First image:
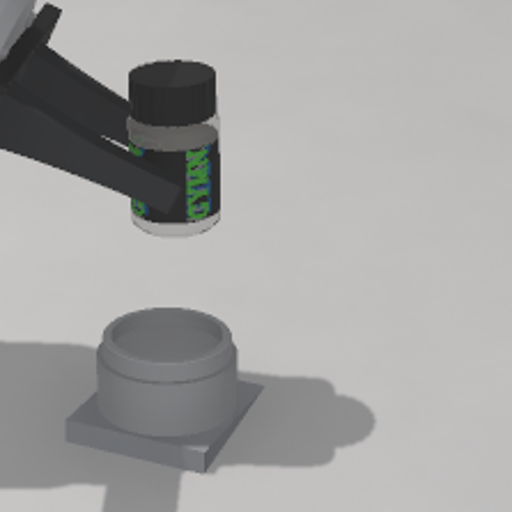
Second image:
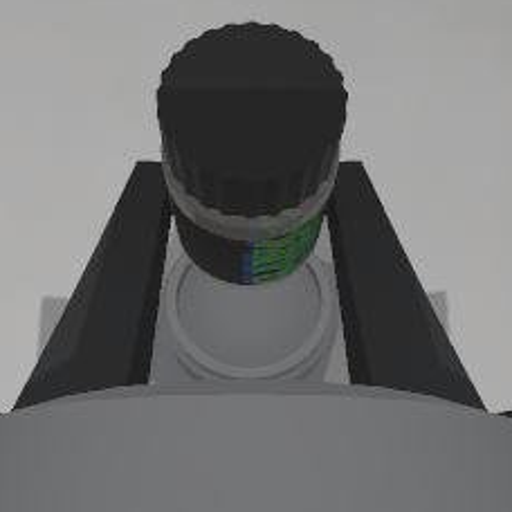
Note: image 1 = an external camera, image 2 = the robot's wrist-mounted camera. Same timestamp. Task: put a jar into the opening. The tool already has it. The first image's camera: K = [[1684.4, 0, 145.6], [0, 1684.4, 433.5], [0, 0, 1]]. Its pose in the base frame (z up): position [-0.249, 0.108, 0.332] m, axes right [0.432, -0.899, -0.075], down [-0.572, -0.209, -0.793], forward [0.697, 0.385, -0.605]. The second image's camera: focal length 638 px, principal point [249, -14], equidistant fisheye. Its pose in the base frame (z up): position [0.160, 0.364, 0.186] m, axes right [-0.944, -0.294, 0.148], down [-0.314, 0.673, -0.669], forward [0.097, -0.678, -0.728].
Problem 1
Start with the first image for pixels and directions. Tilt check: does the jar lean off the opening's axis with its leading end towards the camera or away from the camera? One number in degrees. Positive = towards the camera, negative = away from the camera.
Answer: -0.5
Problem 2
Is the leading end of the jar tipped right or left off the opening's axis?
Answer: Right
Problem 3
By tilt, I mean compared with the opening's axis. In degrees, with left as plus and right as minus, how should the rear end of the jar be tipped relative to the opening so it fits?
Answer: -1.6°
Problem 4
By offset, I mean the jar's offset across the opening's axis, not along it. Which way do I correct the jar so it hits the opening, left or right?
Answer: left
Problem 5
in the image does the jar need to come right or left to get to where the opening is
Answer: left
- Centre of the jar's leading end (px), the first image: [176, 222]
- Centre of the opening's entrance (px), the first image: [167, 334]
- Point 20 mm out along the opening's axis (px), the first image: [166, 277]
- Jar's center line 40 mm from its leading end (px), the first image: [172, 98]
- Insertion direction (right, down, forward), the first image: [0.01, 0.87, 0.49]
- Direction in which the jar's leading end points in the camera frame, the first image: [0.04, 0.87, 0.50]
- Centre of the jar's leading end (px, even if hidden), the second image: [248, 227]
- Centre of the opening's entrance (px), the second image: [248, 298]
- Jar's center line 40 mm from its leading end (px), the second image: [251, 124]
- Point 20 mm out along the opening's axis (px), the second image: [248, 272]
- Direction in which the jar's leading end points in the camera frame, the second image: [-0.01, 0.69, 0.72]
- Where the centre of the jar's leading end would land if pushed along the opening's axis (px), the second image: [248, 287]
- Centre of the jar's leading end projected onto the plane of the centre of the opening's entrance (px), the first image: [176, 334]
